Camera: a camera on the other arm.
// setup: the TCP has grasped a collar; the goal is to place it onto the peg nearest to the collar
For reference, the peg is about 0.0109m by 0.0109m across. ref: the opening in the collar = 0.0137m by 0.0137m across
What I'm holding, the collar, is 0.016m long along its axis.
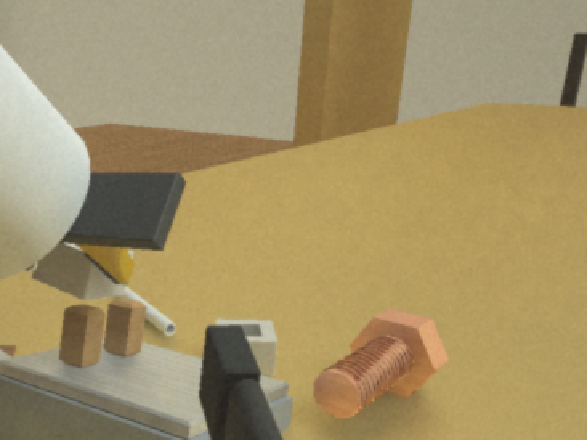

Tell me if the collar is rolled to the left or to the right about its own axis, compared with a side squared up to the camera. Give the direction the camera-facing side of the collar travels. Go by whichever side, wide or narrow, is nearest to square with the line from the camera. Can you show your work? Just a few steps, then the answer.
Across its leading end, its midline runs from (52, 276) to (105, 297)
Square to the camera, that would run from (44, 279) to (111, 294)
So it's rolled about 35° to the left
=> Left
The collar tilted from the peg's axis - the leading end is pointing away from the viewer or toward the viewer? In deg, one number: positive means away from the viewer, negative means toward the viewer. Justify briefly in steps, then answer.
If it were straight, the collar would be seen about 81° from end-on
It's seen about 76° from end-on
Its rear end leans 81 - 76 = 5° toward the viewer, so its leading end points away from the viewer
=> 5
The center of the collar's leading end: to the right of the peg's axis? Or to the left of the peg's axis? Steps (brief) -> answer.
Leading end at (78, 286), peg at (85, 306)
Gap along the axis ≈ 6.7 mm
Pushed straight on, it lands at (76, 304)
Its miss has a component of 9.4 px to the left
Scale that way ≈ 2.72 px/mm
Offset = 9.4 / 2.72 = 3.5 mm
=> Left
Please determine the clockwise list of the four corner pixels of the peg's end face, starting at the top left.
(70, 305), (83, 303), (99, 308), (87, 309)
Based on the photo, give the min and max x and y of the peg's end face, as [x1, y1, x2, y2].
[70, 303, 99, 309]
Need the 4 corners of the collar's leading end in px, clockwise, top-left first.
(30, 278), (72, 274), (125, 295), (83, 300)
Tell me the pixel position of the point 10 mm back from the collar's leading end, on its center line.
(83, 260)
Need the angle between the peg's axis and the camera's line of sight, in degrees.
79°
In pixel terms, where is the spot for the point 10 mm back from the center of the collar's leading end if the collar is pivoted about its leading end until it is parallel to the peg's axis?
(80, 259)
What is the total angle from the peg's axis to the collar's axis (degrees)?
8°
